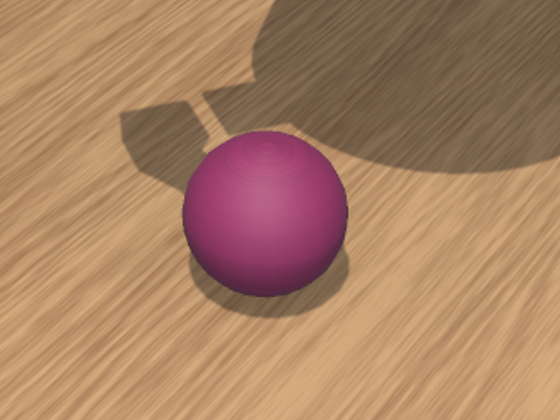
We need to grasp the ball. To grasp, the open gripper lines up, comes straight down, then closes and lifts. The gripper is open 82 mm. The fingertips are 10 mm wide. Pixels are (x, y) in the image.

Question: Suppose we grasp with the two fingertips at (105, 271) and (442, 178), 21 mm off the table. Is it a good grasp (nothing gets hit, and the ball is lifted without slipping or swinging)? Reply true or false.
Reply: true
